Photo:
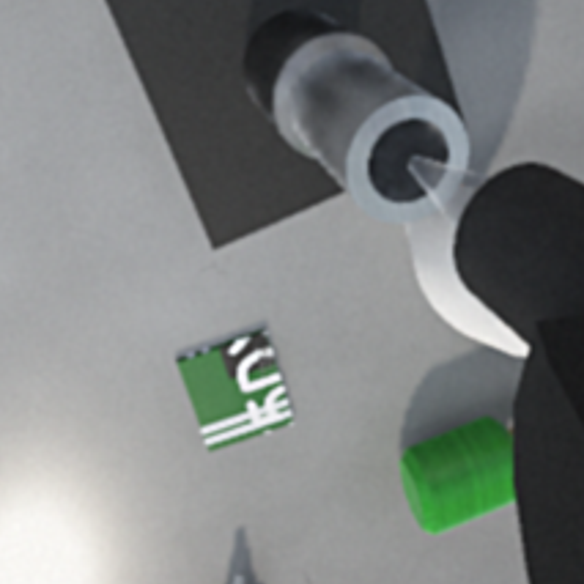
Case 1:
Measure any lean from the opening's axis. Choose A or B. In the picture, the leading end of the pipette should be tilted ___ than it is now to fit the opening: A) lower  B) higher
B

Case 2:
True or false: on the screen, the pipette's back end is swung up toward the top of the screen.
True

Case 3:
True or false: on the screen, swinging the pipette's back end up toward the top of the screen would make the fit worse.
True
